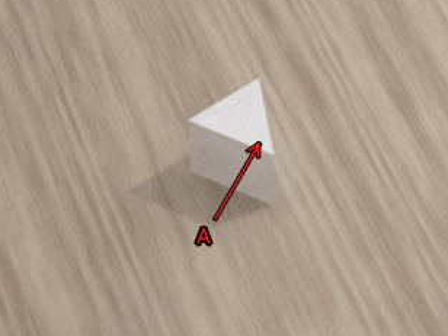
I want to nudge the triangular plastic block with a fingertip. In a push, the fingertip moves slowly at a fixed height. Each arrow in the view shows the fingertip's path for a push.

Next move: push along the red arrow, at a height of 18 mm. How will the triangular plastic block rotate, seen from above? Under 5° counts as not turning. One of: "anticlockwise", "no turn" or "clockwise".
anticlockwise
